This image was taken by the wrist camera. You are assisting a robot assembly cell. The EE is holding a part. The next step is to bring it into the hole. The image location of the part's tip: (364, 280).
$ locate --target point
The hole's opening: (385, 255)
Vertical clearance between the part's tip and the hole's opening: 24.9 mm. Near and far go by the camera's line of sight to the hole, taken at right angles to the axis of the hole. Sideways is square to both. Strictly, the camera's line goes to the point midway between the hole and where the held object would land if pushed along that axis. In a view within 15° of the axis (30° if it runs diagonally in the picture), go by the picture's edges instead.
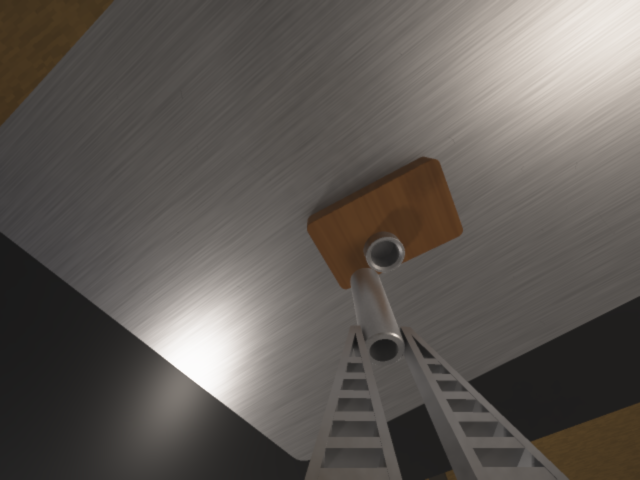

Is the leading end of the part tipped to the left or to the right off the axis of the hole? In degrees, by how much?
right, 1.6°
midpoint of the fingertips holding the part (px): (379, 333)
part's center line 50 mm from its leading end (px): (378, 329)
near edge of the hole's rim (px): (380, 243)
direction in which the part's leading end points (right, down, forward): [-0.01, -0.38, 0.92]
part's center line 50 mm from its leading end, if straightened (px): (381, 329)
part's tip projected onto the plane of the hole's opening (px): (359, 264)
